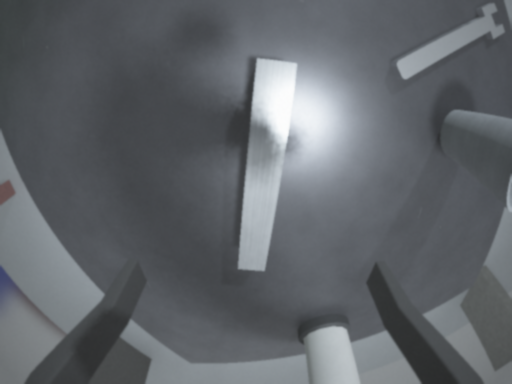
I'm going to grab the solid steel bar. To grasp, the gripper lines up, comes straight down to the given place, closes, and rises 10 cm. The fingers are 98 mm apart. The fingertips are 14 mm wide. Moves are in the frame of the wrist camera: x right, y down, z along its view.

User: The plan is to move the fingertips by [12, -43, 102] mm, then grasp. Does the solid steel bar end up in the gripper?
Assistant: Yes.
